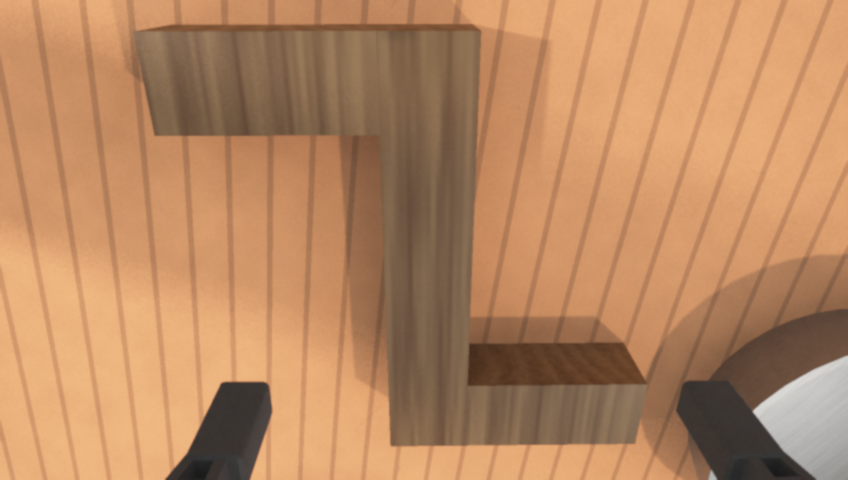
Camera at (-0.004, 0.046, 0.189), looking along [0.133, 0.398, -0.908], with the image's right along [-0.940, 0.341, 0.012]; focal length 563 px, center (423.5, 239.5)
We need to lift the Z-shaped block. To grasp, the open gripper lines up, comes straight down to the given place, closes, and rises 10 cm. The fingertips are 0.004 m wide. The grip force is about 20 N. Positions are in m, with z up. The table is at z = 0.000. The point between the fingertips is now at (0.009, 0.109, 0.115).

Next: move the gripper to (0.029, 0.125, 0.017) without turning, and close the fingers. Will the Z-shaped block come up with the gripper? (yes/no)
yes

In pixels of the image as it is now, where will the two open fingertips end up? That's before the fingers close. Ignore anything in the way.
(305, 255) and (504, 255)

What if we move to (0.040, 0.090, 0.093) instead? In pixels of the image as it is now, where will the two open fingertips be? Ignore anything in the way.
(106, 293) and (454, 293)

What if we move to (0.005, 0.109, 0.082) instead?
(320, 291) and (629, 291)
